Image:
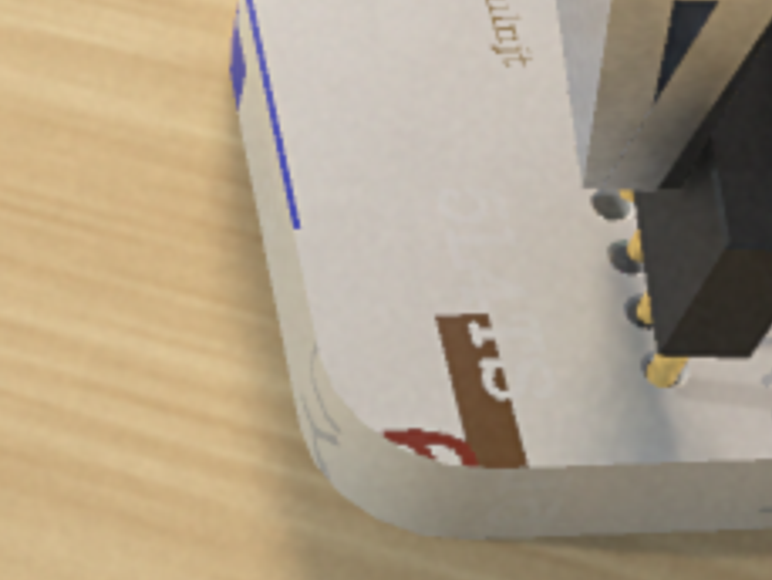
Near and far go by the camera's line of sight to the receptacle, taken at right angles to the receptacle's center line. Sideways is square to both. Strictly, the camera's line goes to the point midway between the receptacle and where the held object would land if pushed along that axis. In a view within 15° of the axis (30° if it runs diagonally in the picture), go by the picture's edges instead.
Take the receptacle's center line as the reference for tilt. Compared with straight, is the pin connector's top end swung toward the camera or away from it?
The top end is swung toward the camera.
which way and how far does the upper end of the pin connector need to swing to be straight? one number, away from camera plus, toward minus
+7°
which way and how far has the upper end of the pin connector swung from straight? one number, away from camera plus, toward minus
-7°
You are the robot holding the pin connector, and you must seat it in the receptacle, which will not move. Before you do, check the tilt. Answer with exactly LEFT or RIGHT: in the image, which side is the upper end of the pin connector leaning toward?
RIGHT
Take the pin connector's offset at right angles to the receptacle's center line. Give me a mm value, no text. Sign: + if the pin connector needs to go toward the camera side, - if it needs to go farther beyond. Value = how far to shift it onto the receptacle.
-1.5
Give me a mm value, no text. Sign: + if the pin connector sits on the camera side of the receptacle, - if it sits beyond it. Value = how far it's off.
1.5
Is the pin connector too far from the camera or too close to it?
Too close to the camera, by 1.5 mm.
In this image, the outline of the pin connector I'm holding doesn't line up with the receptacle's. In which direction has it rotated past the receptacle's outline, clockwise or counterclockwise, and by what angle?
Clockwise, 4°.
